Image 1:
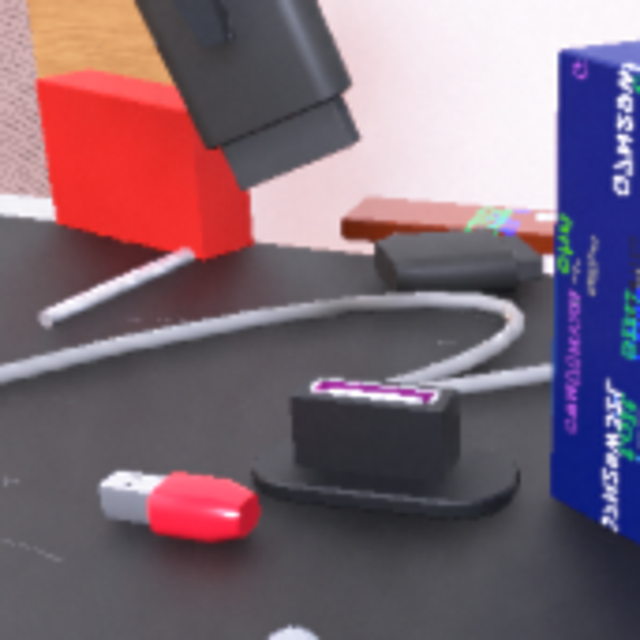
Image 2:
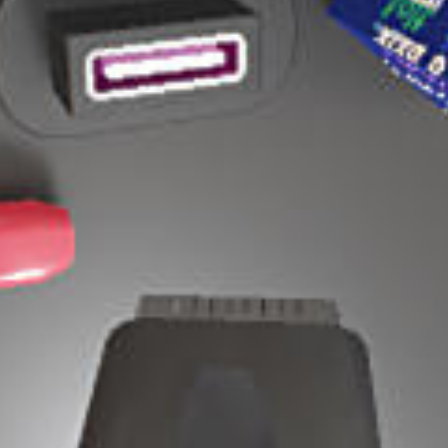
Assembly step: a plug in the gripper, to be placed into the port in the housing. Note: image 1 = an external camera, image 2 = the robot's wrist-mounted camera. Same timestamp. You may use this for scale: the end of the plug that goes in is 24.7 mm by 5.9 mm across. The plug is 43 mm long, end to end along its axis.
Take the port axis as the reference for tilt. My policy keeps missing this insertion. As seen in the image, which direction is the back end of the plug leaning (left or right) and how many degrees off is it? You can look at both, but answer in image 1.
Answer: Left, 23 degrees
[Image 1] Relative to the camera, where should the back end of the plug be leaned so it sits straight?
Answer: Toward the camera
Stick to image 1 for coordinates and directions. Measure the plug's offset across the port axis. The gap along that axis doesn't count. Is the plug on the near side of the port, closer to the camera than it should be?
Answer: Yes
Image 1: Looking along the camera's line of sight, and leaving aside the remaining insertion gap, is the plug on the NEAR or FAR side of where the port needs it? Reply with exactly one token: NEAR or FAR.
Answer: NEAR
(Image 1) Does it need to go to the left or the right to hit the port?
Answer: right
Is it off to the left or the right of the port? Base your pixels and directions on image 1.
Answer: left
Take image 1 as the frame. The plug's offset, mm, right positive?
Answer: -12 mm
